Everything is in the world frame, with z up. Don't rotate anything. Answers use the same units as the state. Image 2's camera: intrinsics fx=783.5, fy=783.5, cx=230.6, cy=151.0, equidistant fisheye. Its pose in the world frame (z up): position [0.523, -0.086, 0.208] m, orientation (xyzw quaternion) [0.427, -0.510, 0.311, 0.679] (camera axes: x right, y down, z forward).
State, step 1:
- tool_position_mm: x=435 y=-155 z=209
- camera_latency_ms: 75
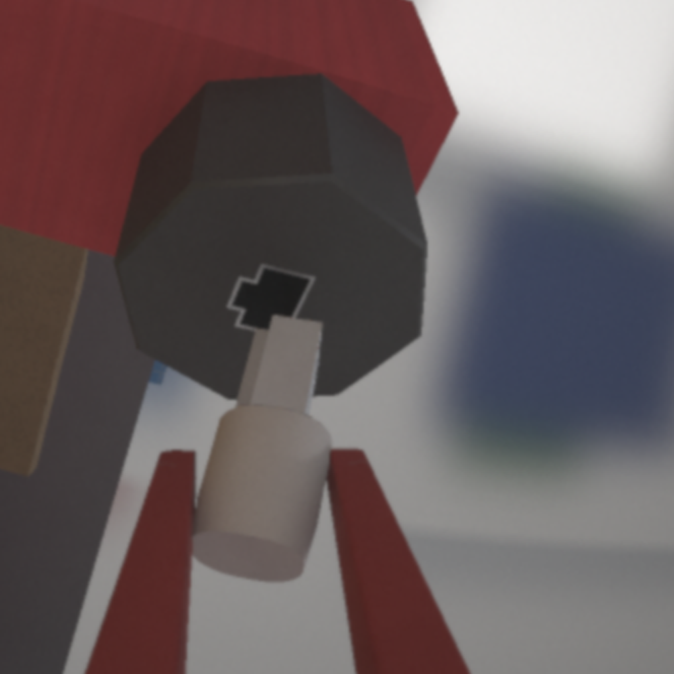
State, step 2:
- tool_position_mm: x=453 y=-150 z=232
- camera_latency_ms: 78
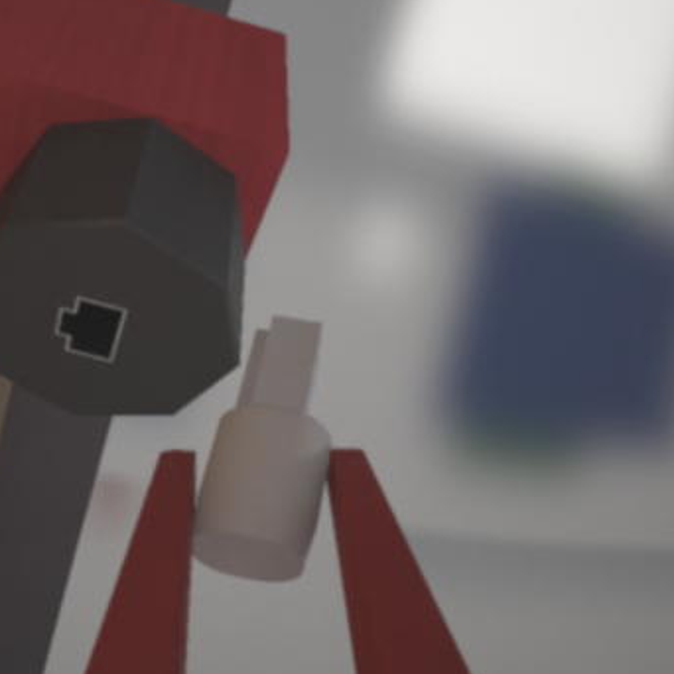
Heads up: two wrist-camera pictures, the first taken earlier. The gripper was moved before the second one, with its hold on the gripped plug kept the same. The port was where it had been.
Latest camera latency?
78 ms
